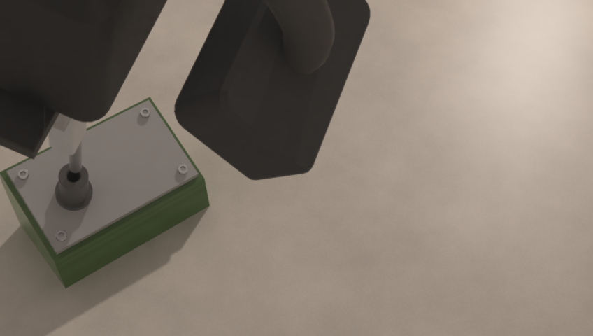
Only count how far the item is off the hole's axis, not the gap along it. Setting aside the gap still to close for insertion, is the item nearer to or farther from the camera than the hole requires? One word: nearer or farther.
farther

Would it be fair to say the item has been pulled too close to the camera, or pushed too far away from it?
pushed

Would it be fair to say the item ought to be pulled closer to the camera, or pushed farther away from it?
pulled

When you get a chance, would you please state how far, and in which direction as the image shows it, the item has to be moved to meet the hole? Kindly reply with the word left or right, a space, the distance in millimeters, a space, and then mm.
left 0.9 mm

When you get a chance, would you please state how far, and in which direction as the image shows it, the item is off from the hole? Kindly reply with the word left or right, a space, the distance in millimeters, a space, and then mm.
right 0.9 mm

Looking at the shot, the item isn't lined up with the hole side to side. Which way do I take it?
Left
